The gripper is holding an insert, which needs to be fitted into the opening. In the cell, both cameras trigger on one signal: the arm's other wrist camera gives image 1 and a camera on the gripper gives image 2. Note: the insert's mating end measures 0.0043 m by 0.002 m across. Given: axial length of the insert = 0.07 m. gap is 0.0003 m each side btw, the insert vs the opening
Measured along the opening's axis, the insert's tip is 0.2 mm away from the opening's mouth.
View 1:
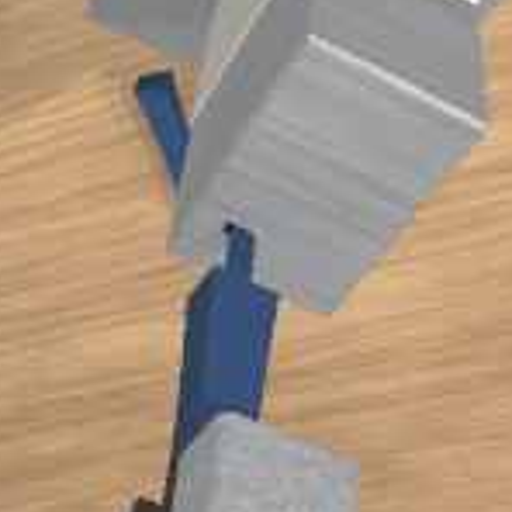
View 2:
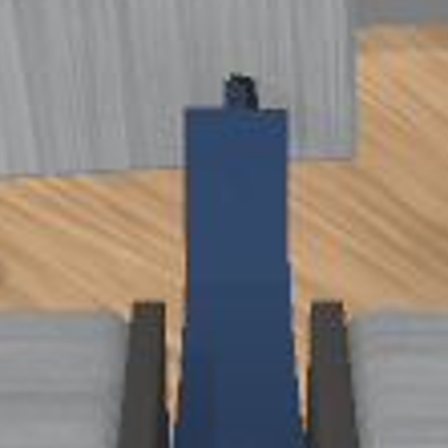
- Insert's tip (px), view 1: [242, 230]
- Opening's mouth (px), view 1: [236, 231]
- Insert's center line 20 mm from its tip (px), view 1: [229, 322]
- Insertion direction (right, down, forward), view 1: [0.00, -0.76, 0.65]
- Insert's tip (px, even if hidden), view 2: [234, 91]
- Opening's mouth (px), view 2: [244, 96]
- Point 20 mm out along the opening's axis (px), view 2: [246, 202]
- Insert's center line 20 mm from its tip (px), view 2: [235, 197]
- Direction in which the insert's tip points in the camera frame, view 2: [0.04, -0.59, 0.81]
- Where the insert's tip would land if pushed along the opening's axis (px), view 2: [234, 90]
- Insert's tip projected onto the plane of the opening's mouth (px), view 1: [242, 229]

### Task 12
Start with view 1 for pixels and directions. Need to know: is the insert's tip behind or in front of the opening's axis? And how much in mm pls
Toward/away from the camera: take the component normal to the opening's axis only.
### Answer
0.6 mm in front

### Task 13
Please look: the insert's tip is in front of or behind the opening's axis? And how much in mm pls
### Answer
0.6 mm in front

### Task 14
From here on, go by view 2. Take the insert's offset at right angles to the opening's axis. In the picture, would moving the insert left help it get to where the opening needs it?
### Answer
No

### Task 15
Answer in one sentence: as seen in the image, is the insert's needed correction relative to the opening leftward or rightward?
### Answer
Its needed correction is rightward.
